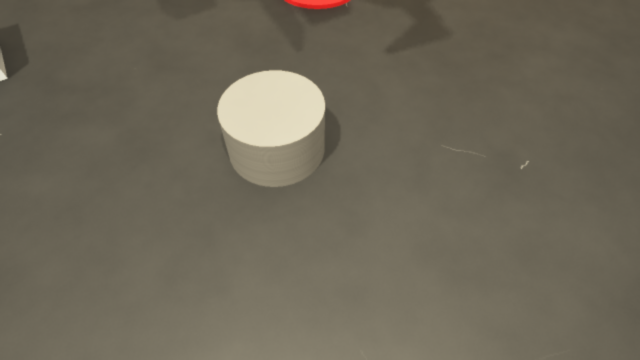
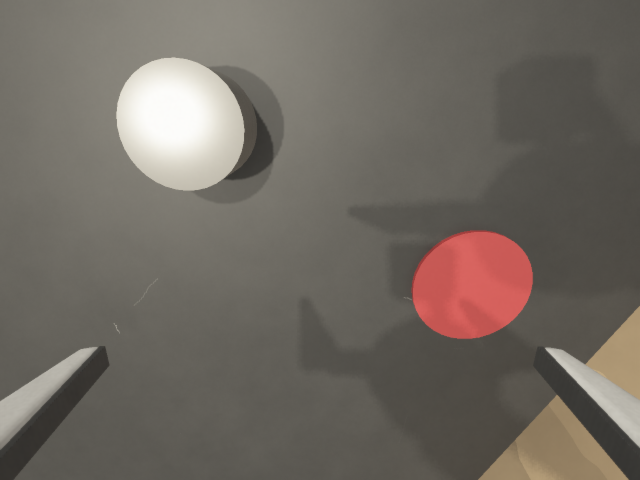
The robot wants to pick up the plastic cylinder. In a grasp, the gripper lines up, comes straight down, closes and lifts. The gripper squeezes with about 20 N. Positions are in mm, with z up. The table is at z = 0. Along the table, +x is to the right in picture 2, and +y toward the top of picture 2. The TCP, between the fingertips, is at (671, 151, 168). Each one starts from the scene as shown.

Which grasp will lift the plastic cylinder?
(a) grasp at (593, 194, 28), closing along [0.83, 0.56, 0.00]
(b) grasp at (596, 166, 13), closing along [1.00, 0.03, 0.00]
(a)

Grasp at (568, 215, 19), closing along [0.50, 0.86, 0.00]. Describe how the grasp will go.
It slips out as the fingers close.

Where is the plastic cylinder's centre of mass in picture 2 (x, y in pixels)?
(193, 126)

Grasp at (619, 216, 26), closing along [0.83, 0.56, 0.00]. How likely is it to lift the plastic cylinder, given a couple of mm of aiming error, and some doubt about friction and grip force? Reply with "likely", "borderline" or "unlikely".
unlikely
